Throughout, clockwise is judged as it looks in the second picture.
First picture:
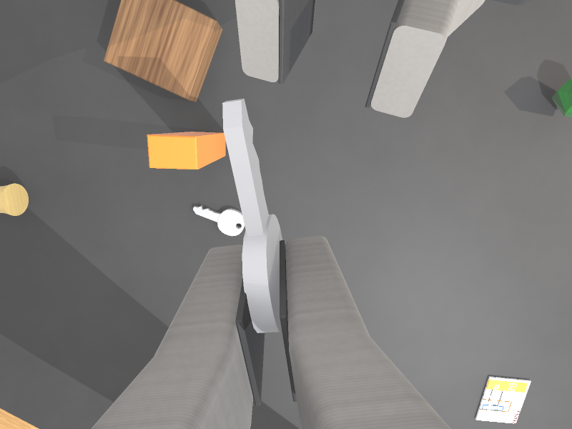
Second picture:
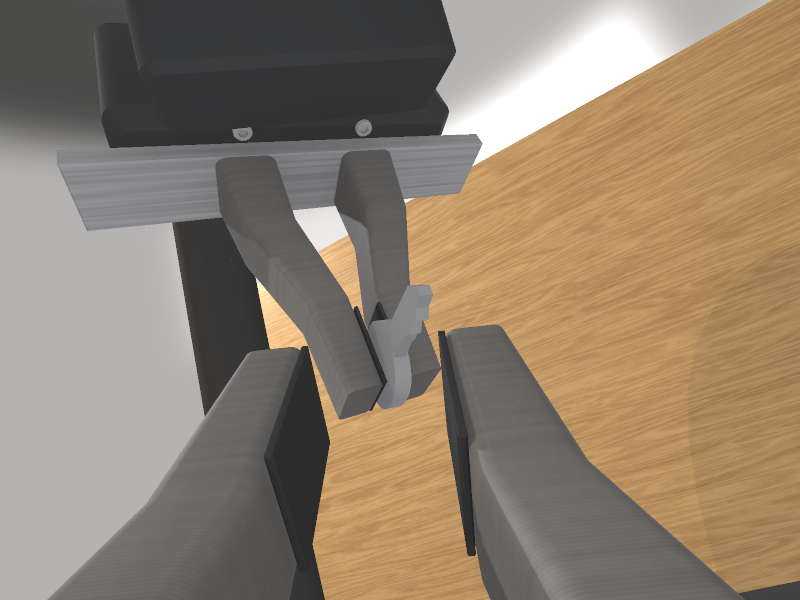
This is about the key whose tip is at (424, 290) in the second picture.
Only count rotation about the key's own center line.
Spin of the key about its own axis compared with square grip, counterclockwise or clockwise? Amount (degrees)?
Clockwise, 5°
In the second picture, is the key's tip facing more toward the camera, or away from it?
Toward
